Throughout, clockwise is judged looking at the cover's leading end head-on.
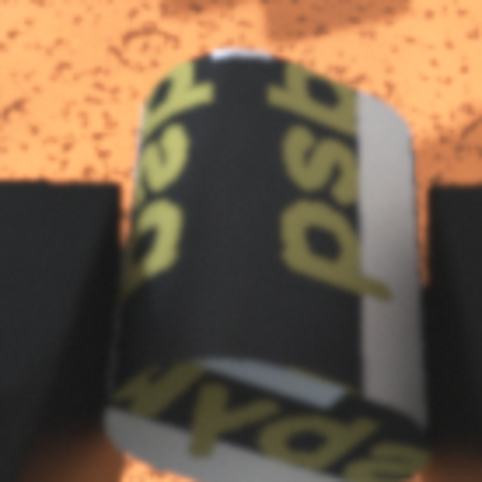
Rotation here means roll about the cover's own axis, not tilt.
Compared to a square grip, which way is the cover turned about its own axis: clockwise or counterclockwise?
counterclockwise
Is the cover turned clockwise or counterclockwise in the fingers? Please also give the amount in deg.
32° counterclockwise
